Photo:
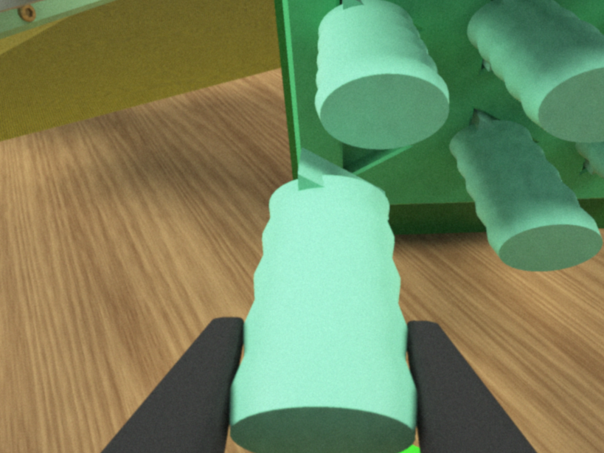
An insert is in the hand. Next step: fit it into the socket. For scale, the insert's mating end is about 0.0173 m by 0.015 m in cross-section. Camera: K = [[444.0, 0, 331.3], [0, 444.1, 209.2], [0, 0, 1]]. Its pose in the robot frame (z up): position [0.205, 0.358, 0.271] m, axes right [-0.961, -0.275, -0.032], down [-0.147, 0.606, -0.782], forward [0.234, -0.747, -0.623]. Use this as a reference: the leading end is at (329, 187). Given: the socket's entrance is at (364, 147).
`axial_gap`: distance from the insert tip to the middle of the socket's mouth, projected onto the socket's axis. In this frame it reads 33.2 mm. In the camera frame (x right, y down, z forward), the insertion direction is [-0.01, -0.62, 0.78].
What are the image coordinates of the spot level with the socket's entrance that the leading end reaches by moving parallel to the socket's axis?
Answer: (329, 107)
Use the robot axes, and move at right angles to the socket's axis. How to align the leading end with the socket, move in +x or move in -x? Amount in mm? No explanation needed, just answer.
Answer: -x, 8 mm
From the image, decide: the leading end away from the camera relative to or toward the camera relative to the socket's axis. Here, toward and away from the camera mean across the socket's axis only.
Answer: Toward
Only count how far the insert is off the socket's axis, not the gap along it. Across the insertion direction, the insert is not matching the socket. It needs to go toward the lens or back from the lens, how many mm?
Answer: Back from the lens, 12 mm.
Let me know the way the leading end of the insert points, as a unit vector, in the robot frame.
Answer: [0.26, -0.96, -0.02]
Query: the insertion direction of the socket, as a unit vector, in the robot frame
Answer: [0.28, -0.96, 0.00]
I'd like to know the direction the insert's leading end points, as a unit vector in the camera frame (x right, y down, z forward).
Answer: [0.01, -0.61, 0.79]
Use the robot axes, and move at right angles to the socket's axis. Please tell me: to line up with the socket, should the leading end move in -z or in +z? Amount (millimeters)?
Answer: -z, 11 mm
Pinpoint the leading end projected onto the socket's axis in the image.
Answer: (375, 233)
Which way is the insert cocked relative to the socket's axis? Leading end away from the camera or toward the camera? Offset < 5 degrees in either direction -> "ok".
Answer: ok
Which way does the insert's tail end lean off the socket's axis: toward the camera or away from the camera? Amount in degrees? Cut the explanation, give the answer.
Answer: Toward, 1 degree
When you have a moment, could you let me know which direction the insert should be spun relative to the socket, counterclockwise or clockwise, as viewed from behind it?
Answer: Counterclockwise
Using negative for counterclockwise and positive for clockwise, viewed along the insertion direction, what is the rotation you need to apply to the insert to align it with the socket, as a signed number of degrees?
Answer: -3°
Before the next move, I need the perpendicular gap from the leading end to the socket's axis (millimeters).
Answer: 14 mm
